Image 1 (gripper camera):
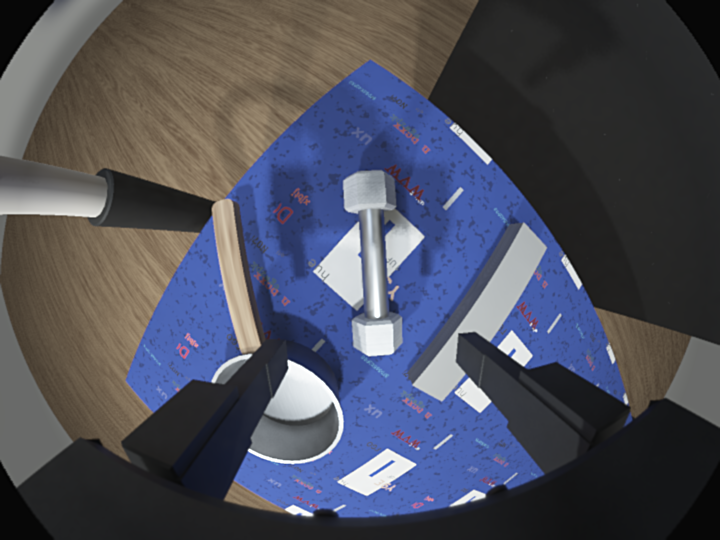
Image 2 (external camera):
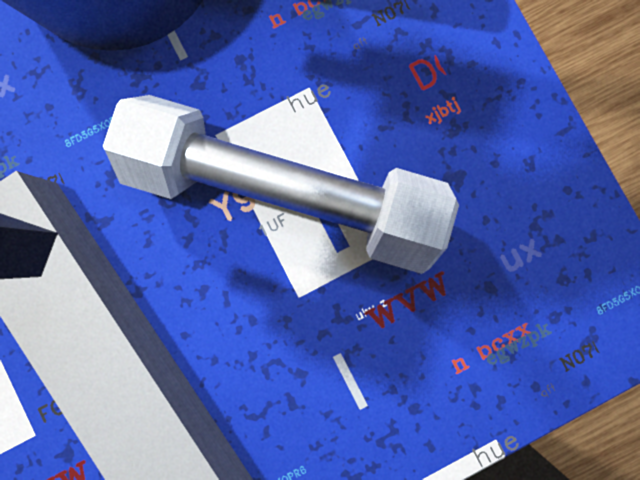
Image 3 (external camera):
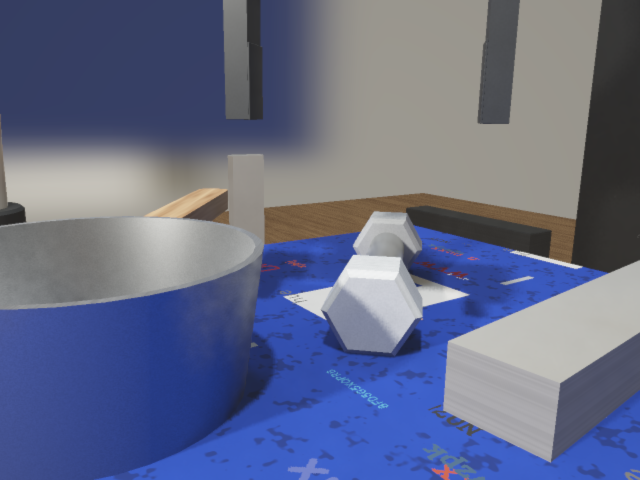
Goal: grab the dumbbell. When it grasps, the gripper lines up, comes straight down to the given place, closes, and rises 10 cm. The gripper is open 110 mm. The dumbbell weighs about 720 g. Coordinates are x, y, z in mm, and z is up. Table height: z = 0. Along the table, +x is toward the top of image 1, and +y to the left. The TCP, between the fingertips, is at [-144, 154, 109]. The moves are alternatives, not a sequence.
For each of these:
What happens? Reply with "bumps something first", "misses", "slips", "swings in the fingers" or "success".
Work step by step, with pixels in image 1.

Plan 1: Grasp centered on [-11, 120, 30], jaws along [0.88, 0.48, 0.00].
Open fingertips: [375, 129] and [433, 228]
Their height above the table: 30 mm
Way in: clear.
Between the pads: nothing. They close 2 mm to the side of it.
Answer: misses

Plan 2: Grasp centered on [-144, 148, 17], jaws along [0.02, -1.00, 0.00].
Open fingertips: [316, 316] and [427, 313]
Their height above the table: 17 mm
Way in: clear.
The fingers overlap it by 25 mm from their tips.
Width at the pads: 48 mm
Once gripped, the pads press on it head-on.
Weight: about 720 g
Center of mass: [374, 263], 51 mm horizontally from the middle of where it's gripped
That's more twist than the pads can resist.
Answer: swings in the fingers

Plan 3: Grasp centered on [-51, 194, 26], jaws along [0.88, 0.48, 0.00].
Open fingertips: [296, 169] and [352, 271]
Their height above the table: 26 mm
Way in: a finger hits the dumbbell at [369, 278].
Answer: bumps something first

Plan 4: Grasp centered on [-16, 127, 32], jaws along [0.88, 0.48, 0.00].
Open fingertips: [367, 133] and [426, 233]
Their height above the table: 32 mm
Way in: clear.
The fingers overlap it by 10 mm from their tips.
They meet a corner or a slope.
That's too steep for friction to hold.
Answer: slips

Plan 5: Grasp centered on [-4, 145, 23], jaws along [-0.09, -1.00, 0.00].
Open fingertips: [319, 166] and [432, 178]
Their height above the table: 23 mm
Way in: clear.
The fingers overlap it by 19 mm from their tips.
They meet a corner or a slope.
That's too steep for friction to hold.
Answer: slips
